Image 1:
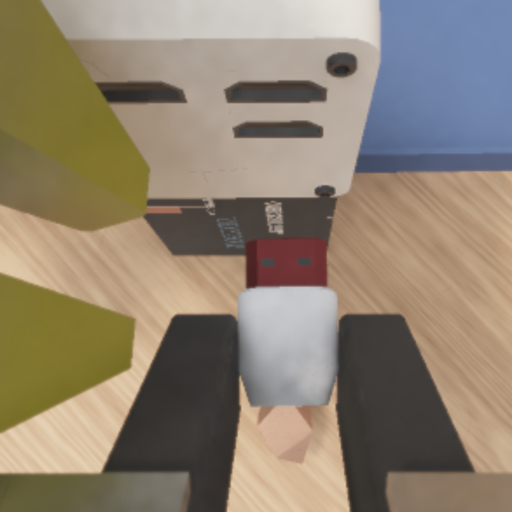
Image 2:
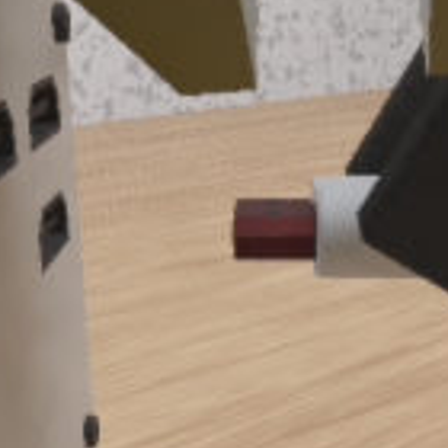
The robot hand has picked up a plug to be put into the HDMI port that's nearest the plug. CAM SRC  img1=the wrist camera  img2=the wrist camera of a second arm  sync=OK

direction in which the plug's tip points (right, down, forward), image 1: [-0.02, -0.99, 0.12]
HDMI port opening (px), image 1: (278, 129)
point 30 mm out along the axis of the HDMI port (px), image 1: (277, 296)
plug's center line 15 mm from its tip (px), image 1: (287, 327)
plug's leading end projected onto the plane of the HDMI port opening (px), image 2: (56, 226)
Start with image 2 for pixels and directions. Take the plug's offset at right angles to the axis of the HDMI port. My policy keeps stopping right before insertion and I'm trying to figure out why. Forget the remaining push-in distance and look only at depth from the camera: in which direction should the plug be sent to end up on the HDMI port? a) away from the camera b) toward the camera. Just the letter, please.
b
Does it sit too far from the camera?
Yes.
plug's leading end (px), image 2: (234, 226)
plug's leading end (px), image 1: (285, 241)
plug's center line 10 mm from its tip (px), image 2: (322, 225)
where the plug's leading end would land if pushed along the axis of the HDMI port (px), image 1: (286, 130)
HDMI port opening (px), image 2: (54, 227)
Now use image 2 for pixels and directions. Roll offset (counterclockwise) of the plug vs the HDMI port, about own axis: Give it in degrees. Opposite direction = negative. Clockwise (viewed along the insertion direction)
-1
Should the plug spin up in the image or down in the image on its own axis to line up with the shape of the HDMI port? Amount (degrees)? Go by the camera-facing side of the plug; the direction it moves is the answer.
1° down
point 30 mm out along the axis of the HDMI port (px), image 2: (321, 227)
